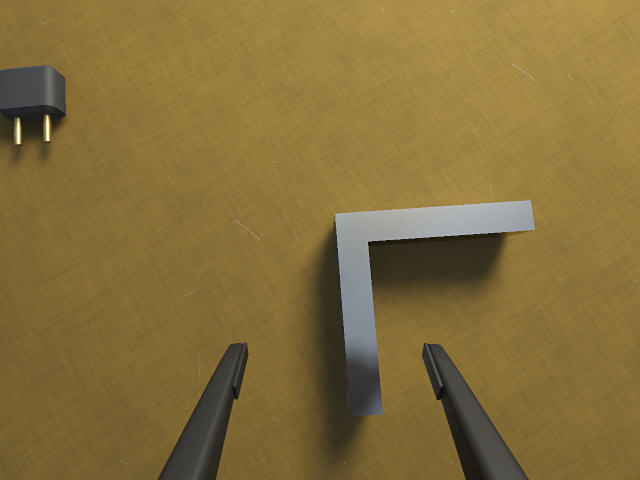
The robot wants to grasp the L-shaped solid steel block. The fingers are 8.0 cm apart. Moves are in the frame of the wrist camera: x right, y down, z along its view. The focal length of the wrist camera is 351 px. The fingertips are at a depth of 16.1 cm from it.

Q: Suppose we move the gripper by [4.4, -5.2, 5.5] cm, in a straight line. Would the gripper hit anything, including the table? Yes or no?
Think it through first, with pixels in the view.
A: Path of the gripper's tip: [335, 348] to [403, 235]
Height above the table: 6.3 cm to 1.5 cm
After 8.2 cm, a finger hits the L-shaped solid steel block at [468, 236].
Answer: Yes

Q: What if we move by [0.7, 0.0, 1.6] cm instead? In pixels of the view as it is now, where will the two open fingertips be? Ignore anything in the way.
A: [268, 338] and [427, 339]

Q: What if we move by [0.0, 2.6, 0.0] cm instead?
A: [247, 404] and [421, 404]
